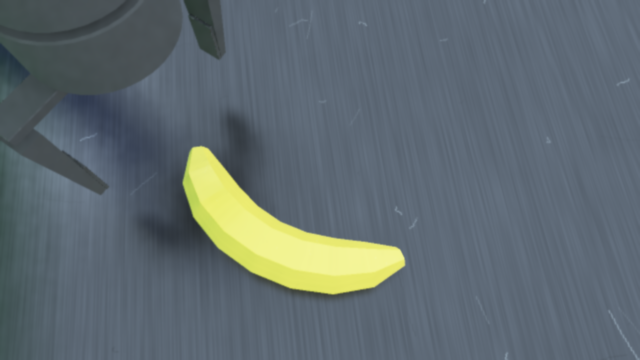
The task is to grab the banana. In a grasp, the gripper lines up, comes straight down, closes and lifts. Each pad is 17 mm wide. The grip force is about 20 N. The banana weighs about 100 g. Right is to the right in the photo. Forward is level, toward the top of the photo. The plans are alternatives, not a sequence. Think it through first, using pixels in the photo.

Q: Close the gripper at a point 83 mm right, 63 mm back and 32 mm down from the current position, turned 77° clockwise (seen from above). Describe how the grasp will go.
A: Open fingertips: (215, 198) and (367, 253)
Their height above the table: 13 mm
Way in: a finger hits the banana at (204, 201).
Answer: A finger hits the banana on the way in.

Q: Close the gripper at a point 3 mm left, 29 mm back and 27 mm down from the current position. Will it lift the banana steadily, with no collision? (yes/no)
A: Open fingertips: (104, 237) and (209, 113)
Their height above the table: 18 mm
Way in: clear.
Between the pads: nothing. They close 3 mm short of it.
Answer: no
